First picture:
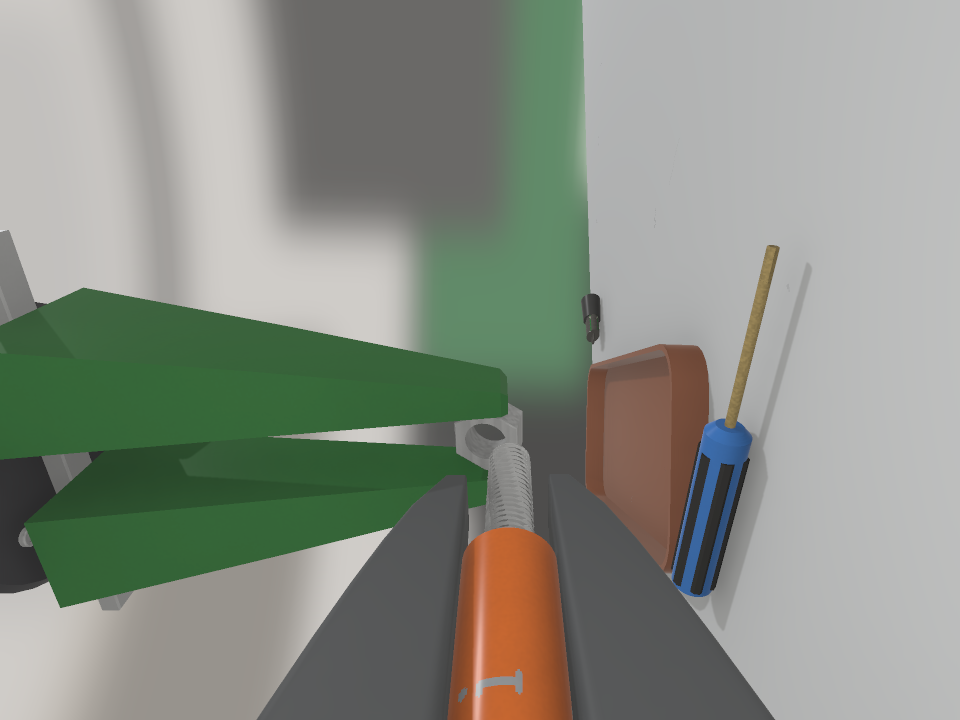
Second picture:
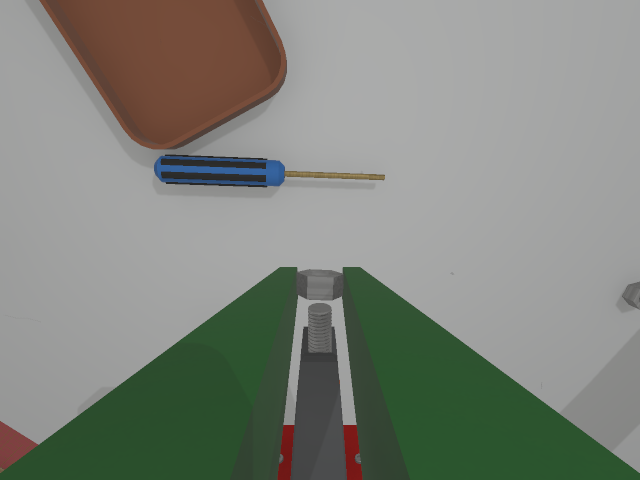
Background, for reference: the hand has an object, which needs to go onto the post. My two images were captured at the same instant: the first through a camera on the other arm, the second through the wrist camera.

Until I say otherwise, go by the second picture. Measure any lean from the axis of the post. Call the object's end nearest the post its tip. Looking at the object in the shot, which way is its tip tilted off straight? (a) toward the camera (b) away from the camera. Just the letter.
a

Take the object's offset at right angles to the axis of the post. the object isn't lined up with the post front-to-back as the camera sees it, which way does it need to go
back, away from the camera

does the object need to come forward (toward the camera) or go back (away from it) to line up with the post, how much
back, 6 mm

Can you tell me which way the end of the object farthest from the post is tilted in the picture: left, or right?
Right

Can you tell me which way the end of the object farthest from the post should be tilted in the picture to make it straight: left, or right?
Left
